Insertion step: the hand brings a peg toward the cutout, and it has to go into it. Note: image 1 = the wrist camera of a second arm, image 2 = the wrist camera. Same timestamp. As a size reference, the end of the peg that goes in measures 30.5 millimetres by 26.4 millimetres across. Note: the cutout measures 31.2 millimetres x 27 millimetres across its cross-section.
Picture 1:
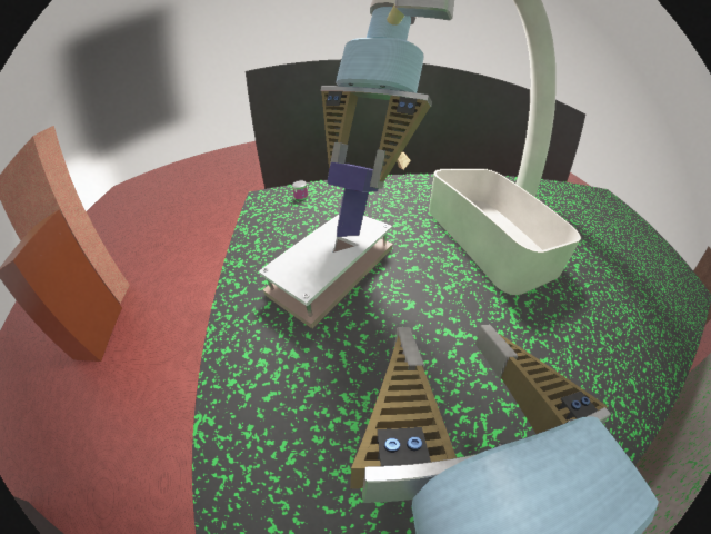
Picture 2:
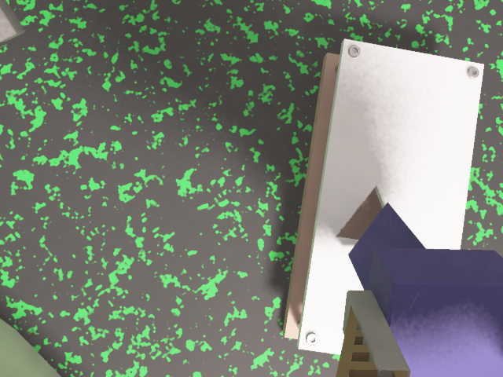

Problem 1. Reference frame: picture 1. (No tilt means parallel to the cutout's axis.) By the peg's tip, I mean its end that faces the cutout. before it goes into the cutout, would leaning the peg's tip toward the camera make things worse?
yes
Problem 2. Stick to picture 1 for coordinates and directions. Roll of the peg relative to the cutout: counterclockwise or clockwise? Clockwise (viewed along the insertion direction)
counterclockwise
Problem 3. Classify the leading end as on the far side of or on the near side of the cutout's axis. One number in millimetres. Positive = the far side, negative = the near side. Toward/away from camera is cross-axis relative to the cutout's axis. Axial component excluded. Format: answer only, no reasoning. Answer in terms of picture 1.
7.0
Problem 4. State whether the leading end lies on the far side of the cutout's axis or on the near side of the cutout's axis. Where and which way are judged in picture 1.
far side
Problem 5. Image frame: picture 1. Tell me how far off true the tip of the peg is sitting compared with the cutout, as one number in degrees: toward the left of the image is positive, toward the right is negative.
14°
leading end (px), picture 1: [344, 233]
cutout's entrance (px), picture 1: [343, 243]
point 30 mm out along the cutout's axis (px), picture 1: [341, 221]
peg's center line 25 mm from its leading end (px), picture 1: [348, 212]
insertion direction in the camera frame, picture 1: [0.02, 0.72, 0.69]
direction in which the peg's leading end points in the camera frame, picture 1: [-0.20, 0.88, 0.43]
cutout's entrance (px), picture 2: [371, 222]
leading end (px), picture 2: [382, 237]
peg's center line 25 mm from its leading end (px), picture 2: [399, 263]
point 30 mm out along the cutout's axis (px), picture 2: [395, 224]
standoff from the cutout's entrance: 8.7 mm
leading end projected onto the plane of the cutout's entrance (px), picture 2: [376, 237]
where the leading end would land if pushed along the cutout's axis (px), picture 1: [344, 240]
